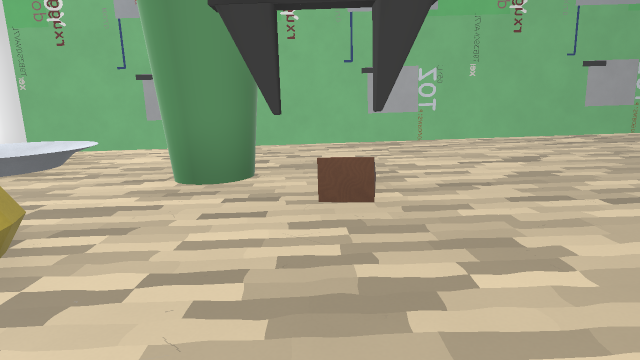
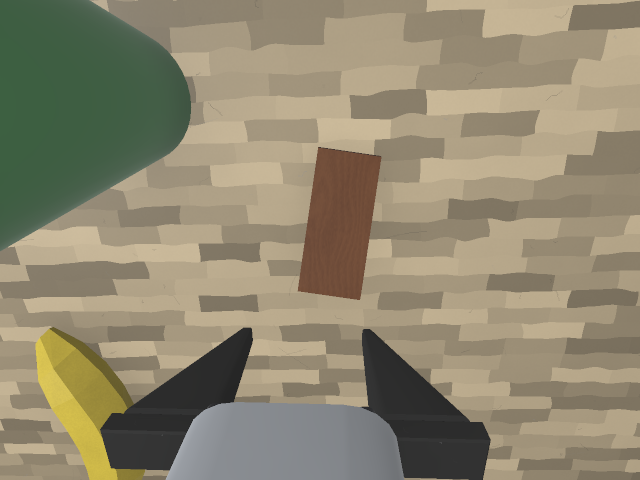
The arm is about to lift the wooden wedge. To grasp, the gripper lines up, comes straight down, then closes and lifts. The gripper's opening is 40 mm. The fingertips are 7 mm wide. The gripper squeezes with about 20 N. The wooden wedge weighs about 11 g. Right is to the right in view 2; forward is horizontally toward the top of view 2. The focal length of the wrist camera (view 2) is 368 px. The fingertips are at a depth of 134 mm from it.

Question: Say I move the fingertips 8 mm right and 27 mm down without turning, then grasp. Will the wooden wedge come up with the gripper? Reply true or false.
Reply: false
